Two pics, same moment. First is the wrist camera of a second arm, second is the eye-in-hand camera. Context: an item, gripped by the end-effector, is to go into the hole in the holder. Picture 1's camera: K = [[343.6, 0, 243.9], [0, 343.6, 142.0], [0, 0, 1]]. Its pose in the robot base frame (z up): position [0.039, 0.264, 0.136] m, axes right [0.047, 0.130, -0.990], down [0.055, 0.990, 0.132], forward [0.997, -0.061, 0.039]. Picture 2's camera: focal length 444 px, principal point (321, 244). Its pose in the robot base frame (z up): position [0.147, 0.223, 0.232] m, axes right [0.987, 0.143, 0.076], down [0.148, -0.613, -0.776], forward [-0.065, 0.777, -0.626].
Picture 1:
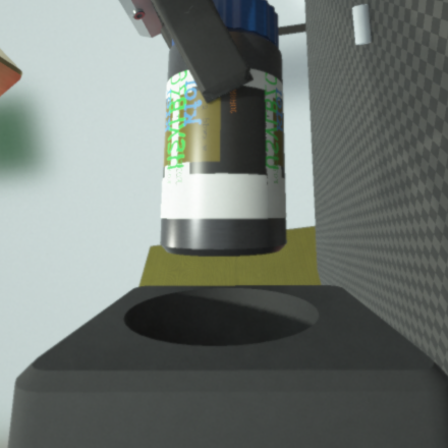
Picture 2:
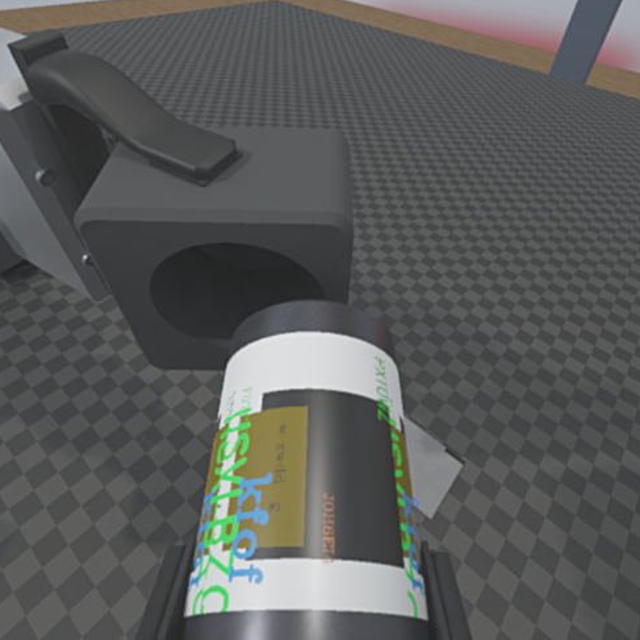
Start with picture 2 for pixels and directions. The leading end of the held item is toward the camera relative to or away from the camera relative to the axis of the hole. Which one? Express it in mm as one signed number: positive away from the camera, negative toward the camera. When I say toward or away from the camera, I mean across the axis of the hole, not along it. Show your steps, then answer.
Picture 2: leading end at (313, 342), hole at (239, 303)
Picture 1: leading end at (224, 249), hole at (222, 309)
Let g be the gap along the axis, d the offset away from picture 2's camera, and s the offset to the right in picture 2
s ≈ 18.7 mm
In picture 2 it looks 6.1 mm out along the axis: 0.81 g + 0.58 d - 0.06 s = 6.1
In picture 1 it looks 0.2 mm across the axis (right is positive): 0.98 d + 0.19 s = 0.2
Solving: g = 11.4 mm, d = -3.4 mm
Final answer: -3.4

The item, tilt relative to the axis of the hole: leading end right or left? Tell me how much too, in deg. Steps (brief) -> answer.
Leading end at (313, 342)
30 mm back along its center line: (309, 483)
If it were straight, that would be at (308, 483)
The difference has a component of 1.5 px right
At about 5.37 px/mm, that's 1.5 / 5.37 = 0.3 mm
Its tail end leans asin(0.3 / 30) = 1° that way, so its leading end points left
Final answer: Left, 1°

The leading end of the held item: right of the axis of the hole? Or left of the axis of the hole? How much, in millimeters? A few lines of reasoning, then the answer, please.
Leading end at (313, 342), hole at (239, 303)
Gap along the axis ≈ 11.3 mm
Pushed straight in, it lands at (314, 303)
Its miss has a component of 74.8 px right
Scale that way ≈ 4.0 px/mm
Offset = 74.8 / 4.0 = 18.7 mm
Final answer: Right, 18.7 mm

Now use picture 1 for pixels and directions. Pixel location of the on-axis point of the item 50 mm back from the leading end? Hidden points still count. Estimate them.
(225, 88)

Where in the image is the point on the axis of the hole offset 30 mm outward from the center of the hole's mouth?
(224, 181)

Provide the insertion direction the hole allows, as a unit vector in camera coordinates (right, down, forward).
[0.00, 0.98, -0.19]

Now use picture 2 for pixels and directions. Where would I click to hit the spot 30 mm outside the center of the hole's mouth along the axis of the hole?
(217, 422)

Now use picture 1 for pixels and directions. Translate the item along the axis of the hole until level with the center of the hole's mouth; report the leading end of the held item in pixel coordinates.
(223, 290)
